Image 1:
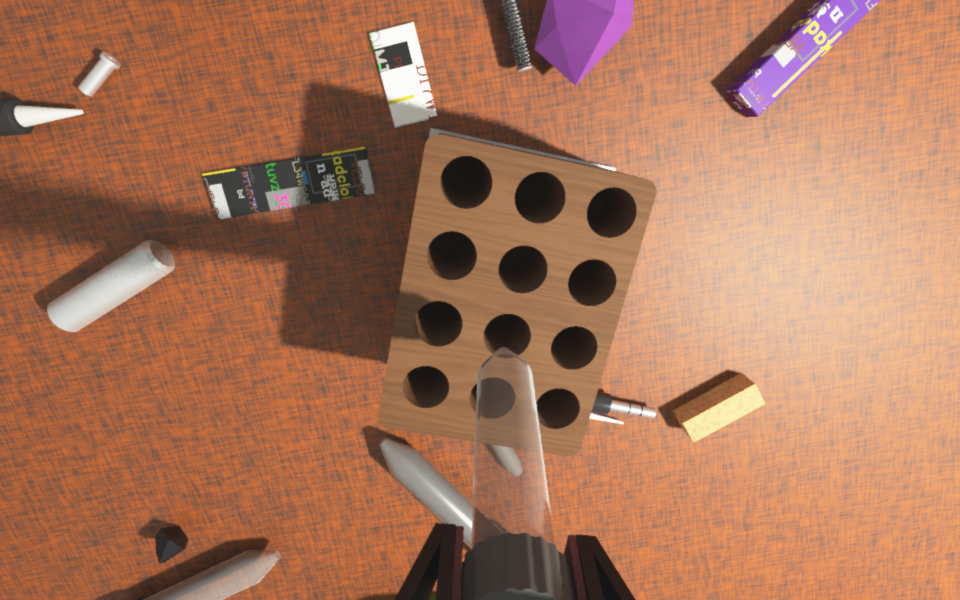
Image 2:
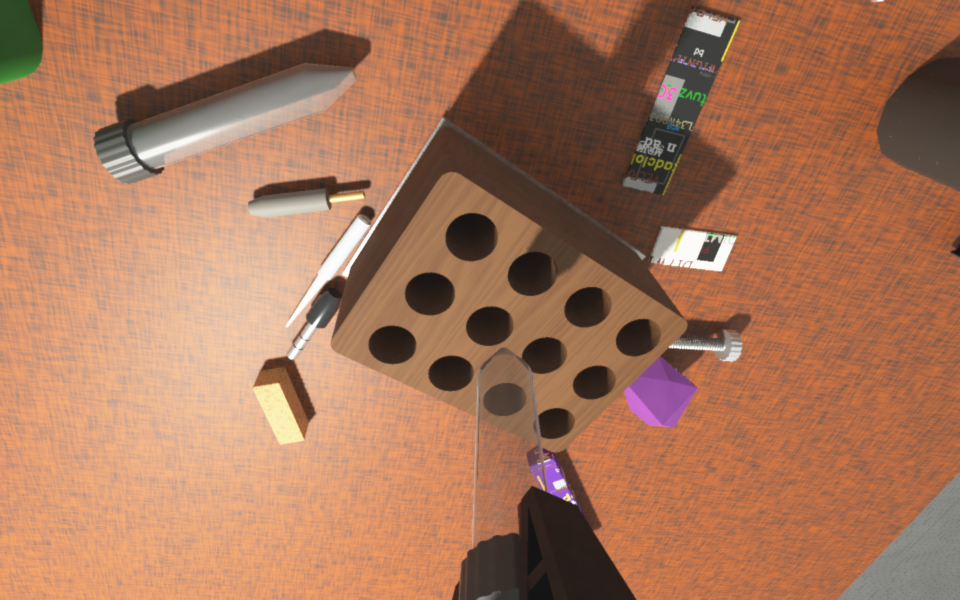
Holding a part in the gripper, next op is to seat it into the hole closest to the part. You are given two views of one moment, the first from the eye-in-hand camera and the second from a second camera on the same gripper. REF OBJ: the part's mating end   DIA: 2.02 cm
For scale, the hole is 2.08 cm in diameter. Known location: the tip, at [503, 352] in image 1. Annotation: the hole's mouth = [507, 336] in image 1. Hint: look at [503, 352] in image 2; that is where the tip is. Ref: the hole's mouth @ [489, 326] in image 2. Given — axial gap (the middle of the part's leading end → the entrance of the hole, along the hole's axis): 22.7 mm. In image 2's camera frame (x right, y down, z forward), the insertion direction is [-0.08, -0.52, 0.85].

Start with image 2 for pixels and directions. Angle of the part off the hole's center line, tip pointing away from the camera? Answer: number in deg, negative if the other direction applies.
7.4

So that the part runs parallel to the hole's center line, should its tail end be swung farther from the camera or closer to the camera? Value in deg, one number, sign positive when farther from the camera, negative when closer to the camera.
7.4

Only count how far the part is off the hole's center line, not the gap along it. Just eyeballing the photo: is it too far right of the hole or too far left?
It's too far right.

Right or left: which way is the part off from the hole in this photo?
It's off to the right.

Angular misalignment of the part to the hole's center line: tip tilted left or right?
Right

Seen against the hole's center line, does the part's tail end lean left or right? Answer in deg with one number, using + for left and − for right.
4.3

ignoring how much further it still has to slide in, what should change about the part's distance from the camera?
make it farther

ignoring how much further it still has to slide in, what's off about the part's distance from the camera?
it's too close
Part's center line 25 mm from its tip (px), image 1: [505, 388]
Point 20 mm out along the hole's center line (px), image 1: [512, 354]
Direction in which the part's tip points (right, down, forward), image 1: [0.01, -0.42, 0.91]
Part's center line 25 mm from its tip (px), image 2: [505, 388]
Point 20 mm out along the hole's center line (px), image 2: [494, 354]
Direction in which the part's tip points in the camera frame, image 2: [0.01, -0.42, 0.91]
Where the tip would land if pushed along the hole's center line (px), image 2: [497, 321]
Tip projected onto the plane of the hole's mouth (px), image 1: [498, 332]

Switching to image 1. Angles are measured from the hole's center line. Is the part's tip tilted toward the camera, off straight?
Yes.

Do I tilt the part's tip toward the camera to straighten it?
No.
